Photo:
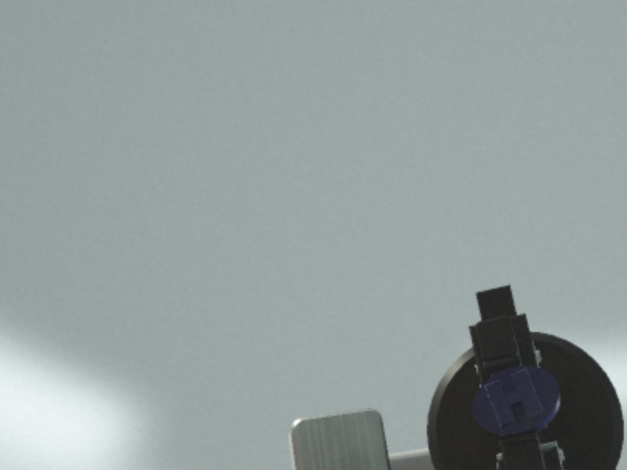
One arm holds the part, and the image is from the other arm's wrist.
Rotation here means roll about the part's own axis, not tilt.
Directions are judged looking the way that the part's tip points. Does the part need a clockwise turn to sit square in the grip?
no

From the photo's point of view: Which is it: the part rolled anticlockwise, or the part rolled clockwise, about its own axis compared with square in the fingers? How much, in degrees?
anticlockwise, 10°

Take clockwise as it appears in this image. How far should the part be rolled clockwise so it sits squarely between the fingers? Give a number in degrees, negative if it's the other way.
10
